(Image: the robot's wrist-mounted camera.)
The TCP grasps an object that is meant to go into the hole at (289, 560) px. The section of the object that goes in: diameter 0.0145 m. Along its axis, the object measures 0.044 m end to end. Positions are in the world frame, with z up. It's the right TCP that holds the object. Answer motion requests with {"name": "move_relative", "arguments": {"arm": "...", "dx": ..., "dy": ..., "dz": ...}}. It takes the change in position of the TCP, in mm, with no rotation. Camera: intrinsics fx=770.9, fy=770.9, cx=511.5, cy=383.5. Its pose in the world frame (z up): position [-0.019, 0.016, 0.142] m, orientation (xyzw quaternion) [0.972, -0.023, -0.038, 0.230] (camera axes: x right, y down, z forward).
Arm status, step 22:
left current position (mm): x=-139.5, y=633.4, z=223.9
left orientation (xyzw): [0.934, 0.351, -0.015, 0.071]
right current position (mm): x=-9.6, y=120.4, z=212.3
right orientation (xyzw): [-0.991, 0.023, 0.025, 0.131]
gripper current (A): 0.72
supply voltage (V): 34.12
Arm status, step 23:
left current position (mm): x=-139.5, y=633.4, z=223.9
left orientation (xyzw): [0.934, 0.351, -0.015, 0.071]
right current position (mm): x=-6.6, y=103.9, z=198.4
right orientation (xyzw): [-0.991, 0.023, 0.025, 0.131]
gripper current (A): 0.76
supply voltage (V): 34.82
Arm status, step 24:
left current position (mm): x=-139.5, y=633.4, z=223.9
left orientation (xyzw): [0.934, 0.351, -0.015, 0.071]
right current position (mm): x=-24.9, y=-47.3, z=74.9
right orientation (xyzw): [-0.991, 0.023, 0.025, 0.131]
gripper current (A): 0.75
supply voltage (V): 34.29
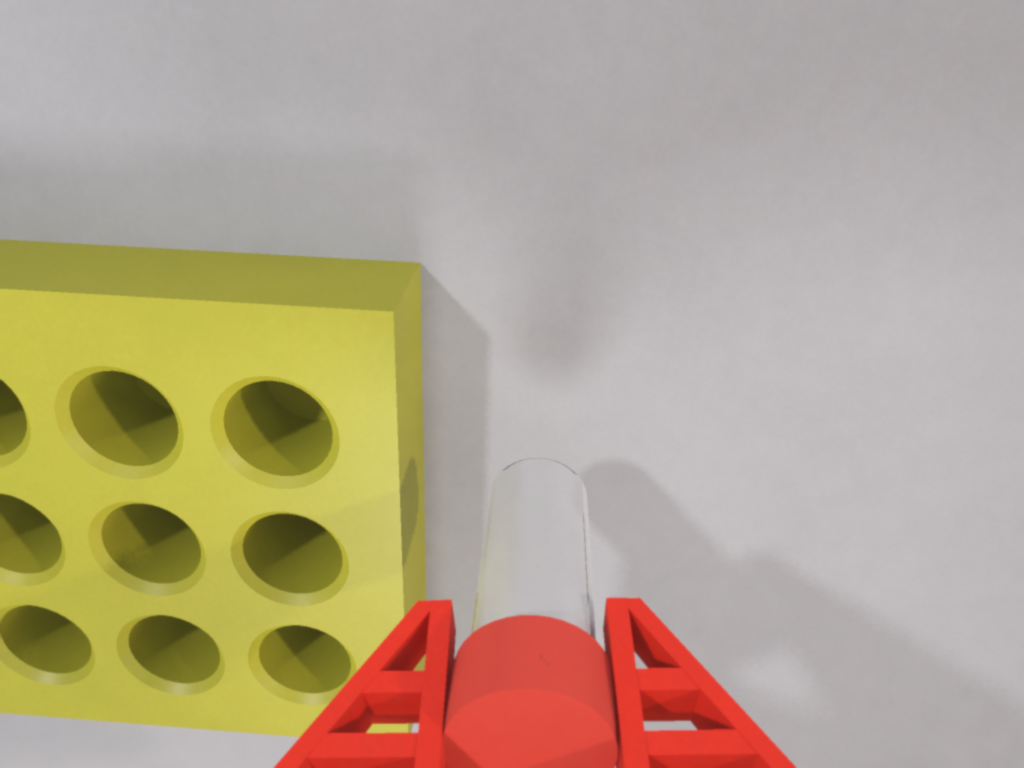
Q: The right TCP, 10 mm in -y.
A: {"name": "move_relative", "arguments": {"arm": "right", "dx": 0.0, "dy": -10.0, "dz": 0.0}}

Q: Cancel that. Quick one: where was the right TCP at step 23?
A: x=-6.6, y=103.9, z=198.4

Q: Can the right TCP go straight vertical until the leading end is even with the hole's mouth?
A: {"name": "move_relative", "arguments": {"arm": "right", "dx": 0.0, "dy": 0.0, "dz": -1.5}}
